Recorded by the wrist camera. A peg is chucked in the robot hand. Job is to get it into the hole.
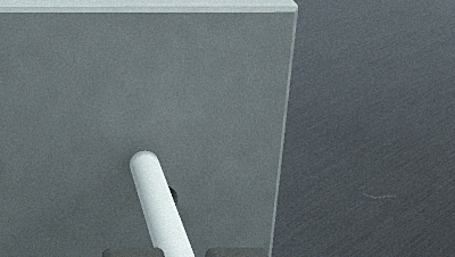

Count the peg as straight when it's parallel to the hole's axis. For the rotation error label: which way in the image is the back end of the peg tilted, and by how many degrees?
Right, 3.6°
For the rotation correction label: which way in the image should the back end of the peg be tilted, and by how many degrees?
Left, 3.6°
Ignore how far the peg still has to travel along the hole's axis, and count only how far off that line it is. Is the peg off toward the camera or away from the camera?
toward the camera
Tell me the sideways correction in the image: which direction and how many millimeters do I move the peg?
Right, 2 mm
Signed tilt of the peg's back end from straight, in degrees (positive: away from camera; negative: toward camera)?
-2.6°
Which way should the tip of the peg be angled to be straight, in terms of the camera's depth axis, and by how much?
Toward the camera, 2.6°
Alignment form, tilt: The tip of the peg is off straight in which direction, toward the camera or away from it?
The tip is off straight by 2.6° away from the camera.
